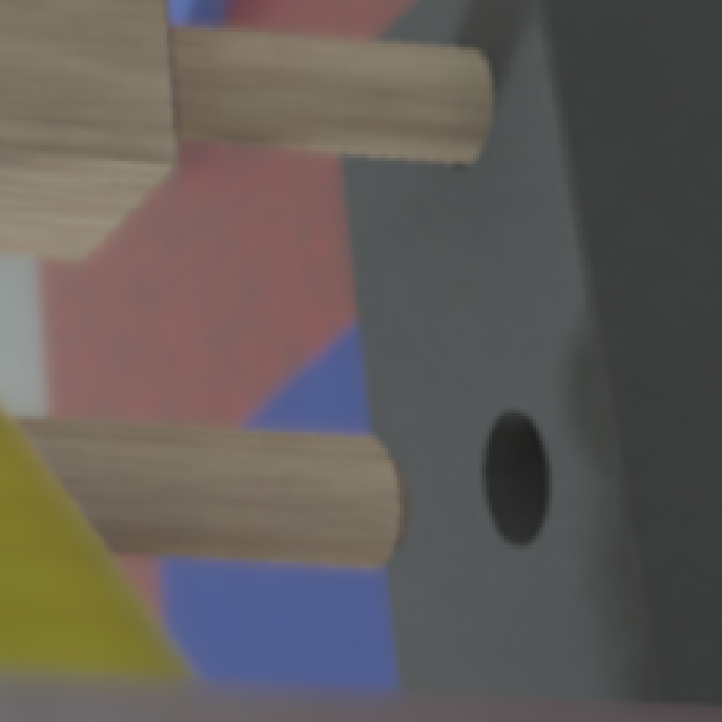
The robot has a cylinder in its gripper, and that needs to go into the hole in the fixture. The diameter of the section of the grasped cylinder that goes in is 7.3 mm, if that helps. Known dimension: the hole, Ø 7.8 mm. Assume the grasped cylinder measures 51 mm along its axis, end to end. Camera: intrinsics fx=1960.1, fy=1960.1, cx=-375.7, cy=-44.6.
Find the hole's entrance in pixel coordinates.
[515, 477]
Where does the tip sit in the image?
[388, 502]
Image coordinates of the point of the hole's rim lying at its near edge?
[550, 479]
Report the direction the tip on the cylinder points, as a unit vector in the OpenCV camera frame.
[0.99, 0.08, 0.07]
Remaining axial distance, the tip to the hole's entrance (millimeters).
9.0 mm
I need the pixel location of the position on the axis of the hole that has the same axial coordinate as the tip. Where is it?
[364, 466]
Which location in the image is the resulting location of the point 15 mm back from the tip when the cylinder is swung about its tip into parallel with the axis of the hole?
[127, 483]
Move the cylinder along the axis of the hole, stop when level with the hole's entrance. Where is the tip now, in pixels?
[544, 514]
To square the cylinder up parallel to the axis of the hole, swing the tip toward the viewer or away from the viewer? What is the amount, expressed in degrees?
toward, 1°
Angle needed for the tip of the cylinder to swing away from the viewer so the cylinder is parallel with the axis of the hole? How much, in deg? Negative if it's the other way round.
-1
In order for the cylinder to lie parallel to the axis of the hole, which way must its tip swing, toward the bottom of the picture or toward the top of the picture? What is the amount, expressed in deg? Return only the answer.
down, 1°
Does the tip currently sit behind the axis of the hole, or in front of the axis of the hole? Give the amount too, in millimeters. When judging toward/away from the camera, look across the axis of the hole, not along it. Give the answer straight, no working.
in front, 3.0 mm
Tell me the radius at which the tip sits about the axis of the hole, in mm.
3.6 mm
